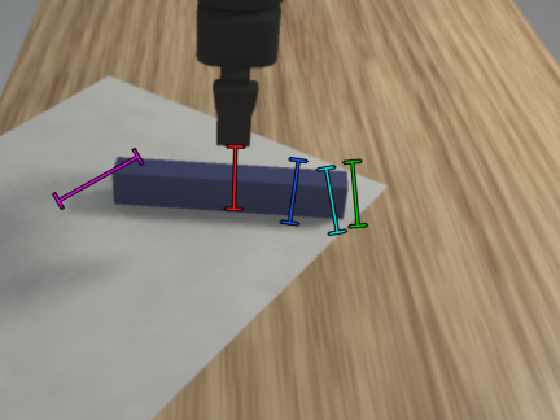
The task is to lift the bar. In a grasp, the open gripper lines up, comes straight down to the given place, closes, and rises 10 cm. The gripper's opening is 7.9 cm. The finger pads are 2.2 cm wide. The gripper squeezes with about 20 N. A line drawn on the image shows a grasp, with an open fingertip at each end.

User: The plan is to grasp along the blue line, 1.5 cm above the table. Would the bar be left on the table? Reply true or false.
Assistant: false
